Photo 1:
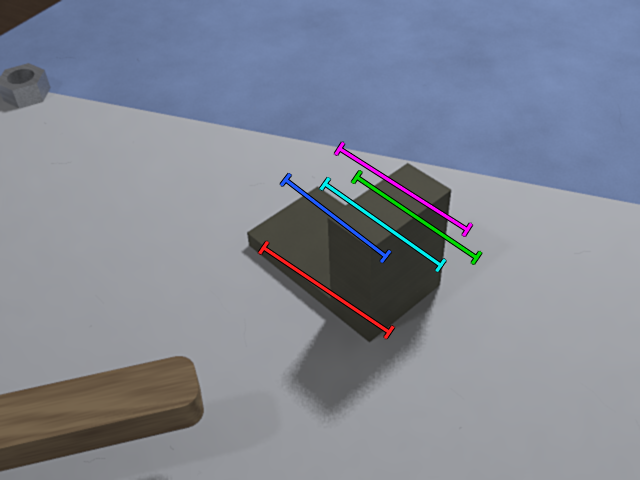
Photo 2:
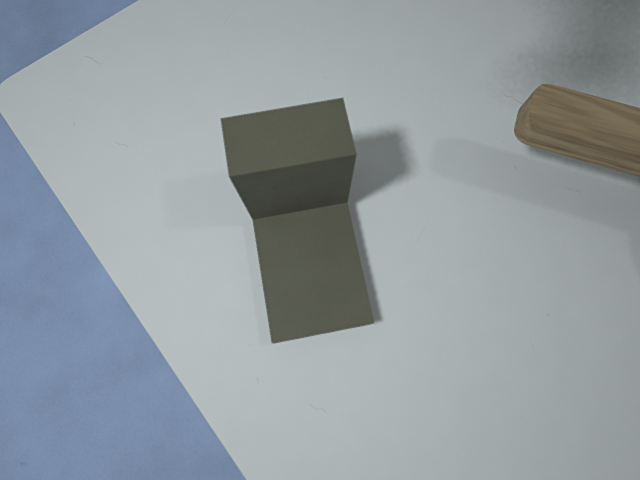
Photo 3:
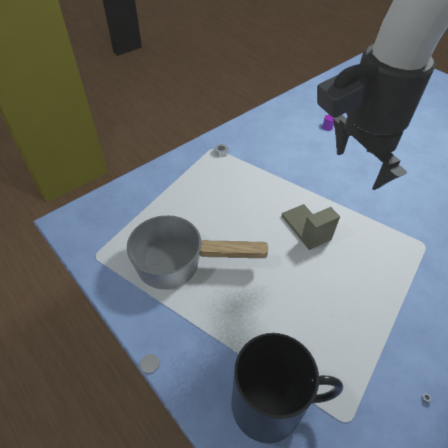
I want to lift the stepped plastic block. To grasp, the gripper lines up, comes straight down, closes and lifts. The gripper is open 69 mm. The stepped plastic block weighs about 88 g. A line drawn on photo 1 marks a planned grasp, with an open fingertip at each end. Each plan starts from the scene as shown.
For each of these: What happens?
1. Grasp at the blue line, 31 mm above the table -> A finger hits the stepped plastic block on the way in.
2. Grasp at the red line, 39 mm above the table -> The fingers miss it, and close on air.
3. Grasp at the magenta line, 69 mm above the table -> The fingers miss it, and close on air.
